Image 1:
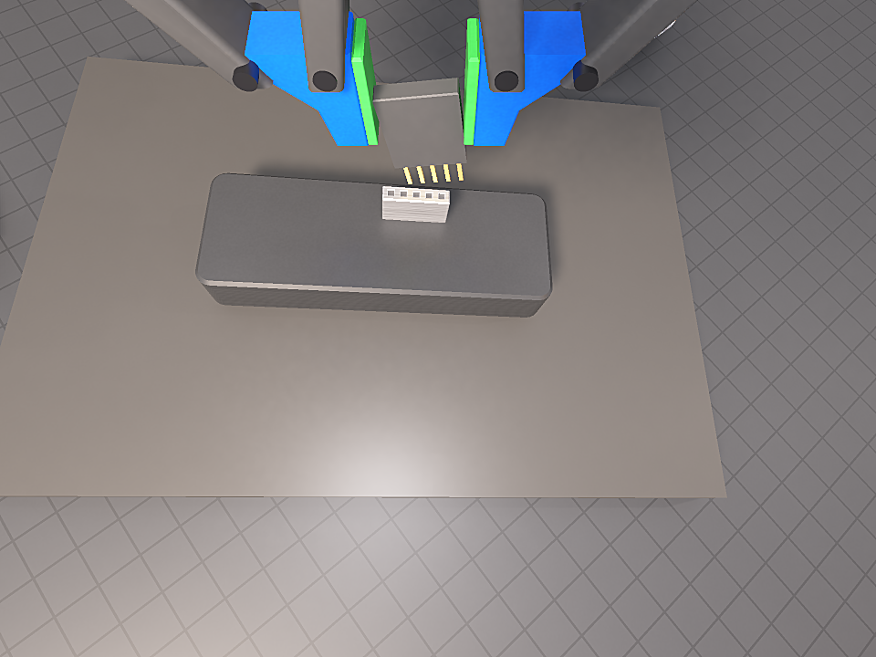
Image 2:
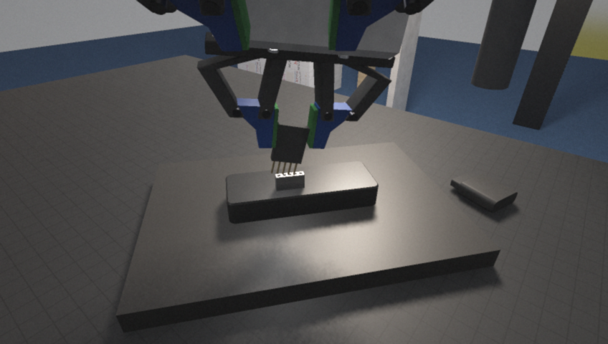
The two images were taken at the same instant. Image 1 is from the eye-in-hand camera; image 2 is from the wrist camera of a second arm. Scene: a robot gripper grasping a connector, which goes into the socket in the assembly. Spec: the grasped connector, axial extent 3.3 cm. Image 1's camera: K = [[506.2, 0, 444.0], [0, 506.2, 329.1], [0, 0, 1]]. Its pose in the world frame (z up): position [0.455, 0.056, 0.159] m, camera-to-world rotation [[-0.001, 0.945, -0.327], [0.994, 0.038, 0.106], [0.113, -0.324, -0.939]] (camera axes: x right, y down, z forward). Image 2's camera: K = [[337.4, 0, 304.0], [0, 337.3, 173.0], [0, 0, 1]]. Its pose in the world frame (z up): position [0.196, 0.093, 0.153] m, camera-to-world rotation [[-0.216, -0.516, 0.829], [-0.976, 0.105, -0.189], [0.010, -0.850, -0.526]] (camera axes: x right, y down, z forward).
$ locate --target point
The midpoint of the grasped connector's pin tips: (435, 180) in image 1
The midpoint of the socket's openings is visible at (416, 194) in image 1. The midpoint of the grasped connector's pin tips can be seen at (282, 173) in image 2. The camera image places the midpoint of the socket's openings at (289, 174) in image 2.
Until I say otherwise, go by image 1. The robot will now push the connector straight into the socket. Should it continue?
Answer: No. Swing the connector's back end 13° right, pivoting on its lower end. Move the connector 4.7 mm left and 3.4 mm closer to the camera. Then slide it straight in.
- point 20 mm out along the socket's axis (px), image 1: (421, 146)
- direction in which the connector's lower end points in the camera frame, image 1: [0.12, 0.32, 0.94]
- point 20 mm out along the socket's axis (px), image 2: (289, 146)
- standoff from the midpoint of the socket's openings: 2.8 mm
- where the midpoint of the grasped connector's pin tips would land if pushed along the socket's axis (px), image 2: (282, 177)
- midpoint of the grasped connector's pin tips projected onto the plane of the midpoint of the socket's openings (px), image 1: (434, 186)
